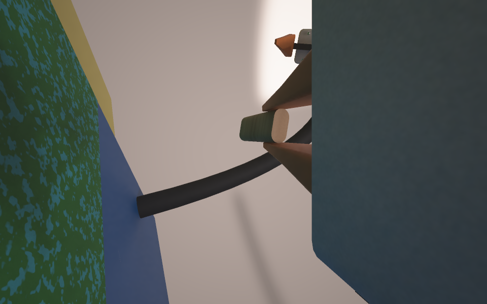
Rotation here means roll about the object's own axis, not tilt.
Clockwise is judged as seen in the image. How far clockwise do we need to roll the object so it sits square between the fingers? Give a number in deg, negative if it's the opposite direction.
-13
